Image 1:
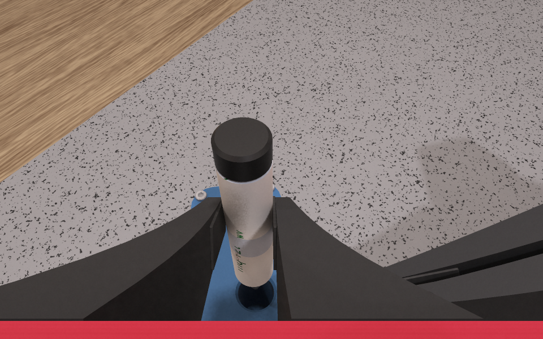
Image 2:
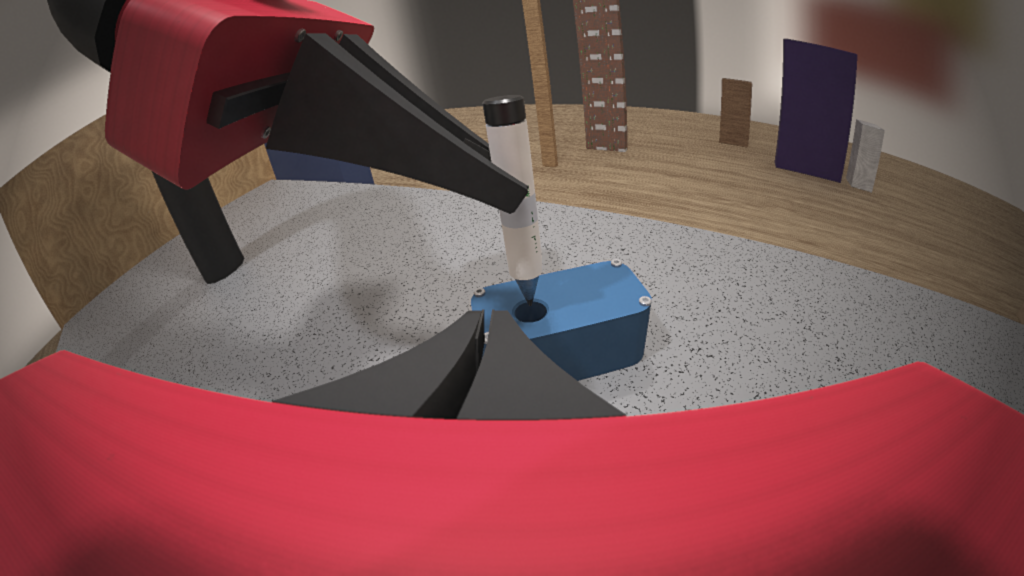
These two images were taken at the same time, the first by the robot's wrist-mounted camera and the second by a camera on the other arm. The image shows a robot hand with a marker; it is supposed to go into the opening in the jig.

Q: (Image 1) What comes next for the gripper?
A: It's lined up and straight, so push it straight in.
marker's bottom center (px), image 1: (255, 288)
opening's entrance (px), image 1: (255, 291)
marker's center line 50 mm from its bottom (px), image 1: (250, 230)
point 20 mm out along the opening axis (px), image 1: (254, 272)
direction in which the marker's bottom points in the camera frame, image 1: [0.01, 0.63, 0.78]
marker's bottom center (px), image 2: (530, 305)
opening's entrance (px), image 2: (530, 310)
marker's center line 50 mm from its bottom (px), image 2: (518, 209)
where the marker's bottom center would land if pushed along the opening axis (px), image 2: (531, 310)
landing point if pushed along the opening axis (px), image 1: (255, 290)
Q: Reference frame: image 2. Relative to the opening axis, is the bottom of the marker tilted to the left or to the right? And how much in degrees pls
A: 0°
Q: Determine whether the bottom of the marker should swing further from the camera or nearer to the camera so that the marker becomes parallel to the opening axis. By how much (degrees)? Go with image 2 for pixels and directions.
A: further, 1°
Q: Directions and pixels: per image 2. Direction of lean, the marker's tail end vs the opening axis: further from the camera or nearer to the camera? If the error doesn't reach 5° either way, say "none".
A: none
